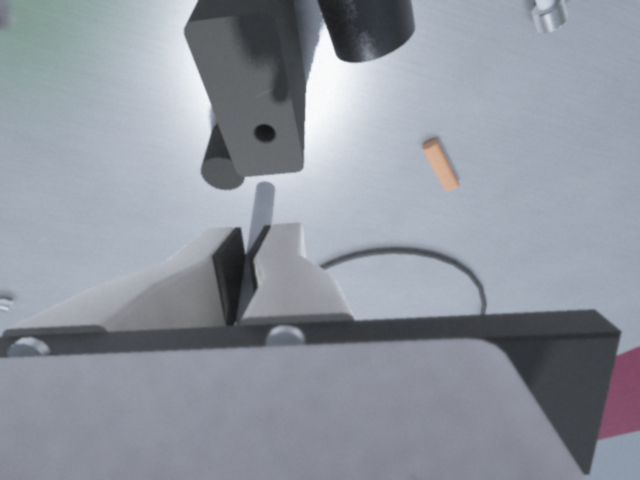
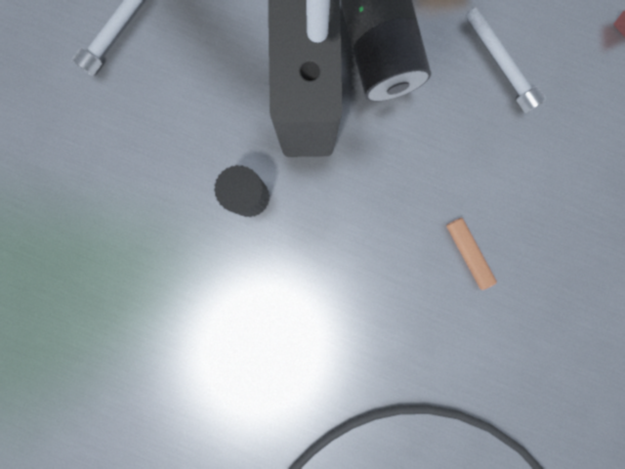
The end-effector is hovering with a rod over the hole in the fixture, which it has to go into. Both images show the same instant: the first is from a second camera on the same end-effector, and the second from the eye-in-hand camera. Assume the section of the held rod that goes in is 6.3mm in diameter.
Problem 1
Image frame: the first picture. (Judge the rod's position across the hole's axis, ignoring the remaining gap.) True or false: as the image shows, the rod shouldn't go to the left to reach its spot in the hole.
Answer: False
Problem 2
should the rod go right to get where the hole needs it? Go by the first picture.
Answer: no
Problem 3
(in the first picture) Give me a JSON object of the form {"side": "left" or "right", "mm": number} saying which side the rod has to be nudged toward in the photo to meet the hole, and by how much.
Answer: {"side": "left", "mm": 2.7}
